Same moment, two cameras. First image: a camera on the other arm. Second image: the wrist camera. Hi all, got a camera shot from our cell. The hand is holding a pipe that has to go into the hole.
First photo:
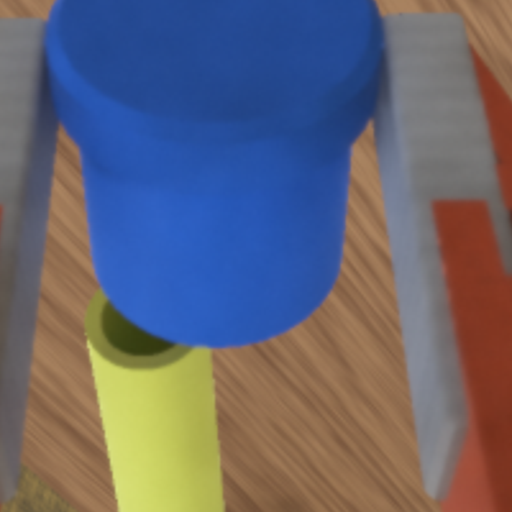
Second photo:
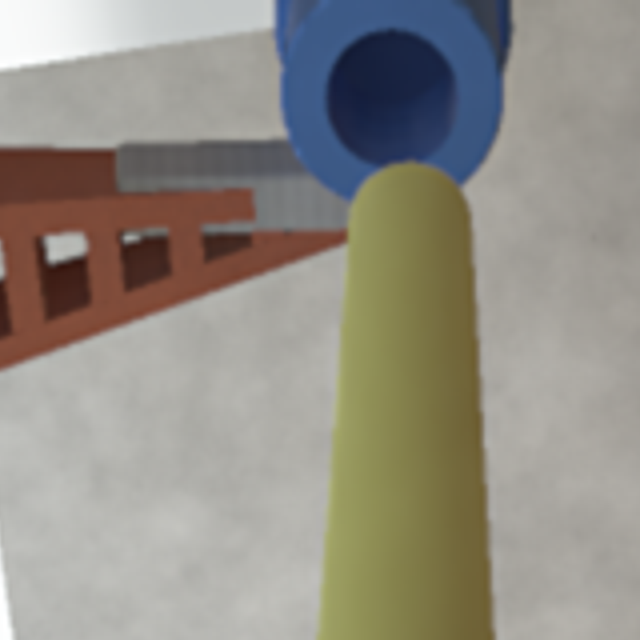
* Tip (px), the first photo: (146, 316)
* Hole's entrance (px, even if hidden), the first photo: (216, 243)
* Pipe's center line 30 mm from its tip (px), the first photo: (170, 496)
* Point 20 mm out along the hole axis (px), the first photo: (218, 387)
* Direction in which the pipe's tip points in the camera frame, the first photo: [-0.06, -0.80, -0.59]
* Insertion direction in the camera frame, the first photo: [-0.02, -0.80, -0.60]
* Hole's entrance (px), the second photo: (392, 100)
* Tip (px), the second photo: (410, 226)
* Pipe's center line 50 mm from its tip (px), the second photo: (407, 512)
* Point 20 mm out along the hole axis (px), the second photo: (390, 191)
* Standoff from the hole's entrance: 11.9 mm
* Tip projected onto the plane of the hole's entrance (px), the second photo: (410, 172)
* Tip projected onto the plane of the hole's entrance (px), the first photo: (139, 227)
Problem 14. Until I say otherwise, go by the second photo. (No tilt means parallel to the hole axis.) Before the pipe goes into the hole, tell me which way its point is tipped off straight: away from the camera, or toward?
Away
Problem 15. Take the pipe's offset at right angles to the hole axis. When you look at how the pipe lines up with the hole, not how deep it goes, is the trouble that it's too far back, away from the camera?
Yes
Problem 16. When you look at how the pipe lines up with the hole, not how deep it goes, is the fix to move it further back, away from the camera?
No
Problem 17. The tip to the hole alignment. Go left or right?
Left
